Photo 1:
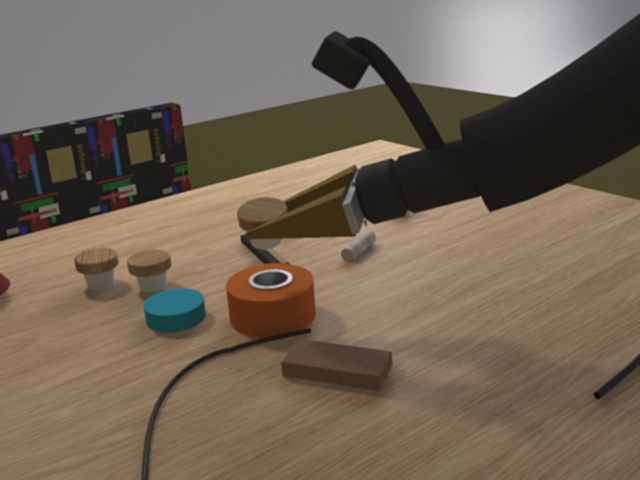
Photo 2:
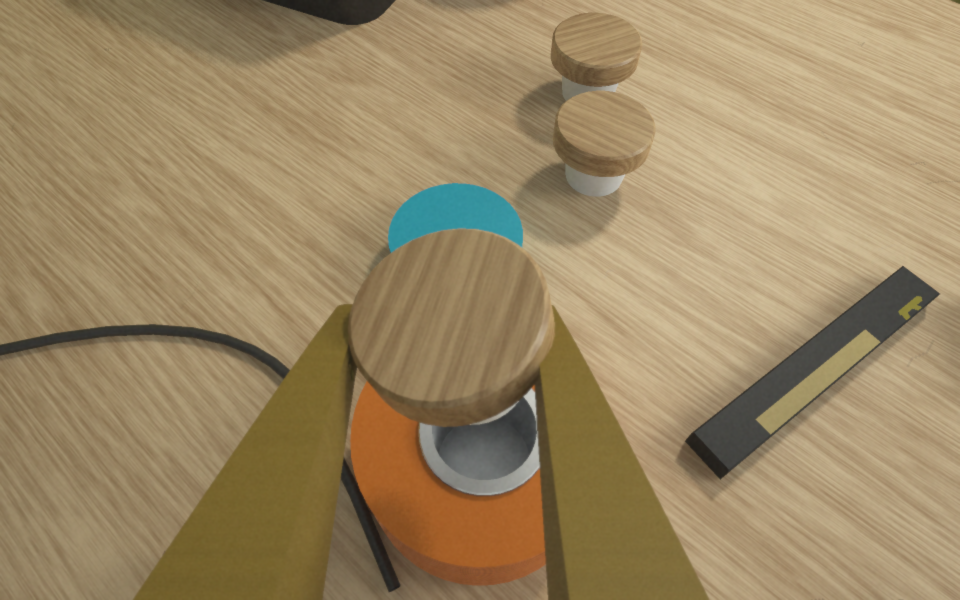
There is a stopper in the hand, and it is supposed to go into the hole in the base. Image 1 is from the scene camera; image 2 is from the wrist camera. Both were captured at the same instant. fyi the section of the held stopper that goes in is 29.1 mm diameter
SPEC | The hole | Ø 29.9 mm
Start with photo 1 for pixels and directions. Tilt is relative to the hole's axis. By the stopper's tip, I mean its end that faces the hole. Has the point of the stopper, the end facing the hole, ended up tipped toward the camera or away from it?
Away from it
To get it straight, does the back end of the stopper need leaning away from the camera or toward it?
Away from the camera
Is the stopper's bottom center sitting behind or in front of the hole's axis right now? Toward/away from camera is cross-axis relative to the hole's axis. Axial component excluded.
in front
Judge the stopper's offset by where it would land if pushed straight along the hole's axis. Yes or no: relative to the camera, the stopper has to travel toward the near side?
No
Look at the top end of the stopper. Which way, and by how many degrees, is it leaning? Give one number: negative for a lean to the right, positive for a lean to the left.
+2.7°
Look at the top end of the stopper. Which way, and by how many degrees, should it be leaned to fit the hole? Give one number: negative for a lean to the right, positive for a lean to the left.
-2.7°
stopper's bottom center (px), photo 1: (266, 240)
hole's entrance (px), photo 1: (270, 278)
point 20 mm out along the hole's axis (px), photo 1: (268, 257)
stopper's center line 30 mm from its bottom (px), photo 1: (261, 209)
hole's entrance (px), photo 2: (484, 427)
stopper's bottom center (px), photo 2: (476, 374)
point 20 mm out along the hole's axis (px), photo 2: (484, 399)
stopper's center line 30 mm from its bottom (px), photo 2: (446, 309)
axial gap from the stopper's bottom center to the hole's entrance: 36 mm
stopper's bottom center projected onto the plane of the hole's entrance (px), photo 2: (476, 427)
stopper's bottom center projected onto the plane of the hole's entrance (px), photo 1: (270, 279)
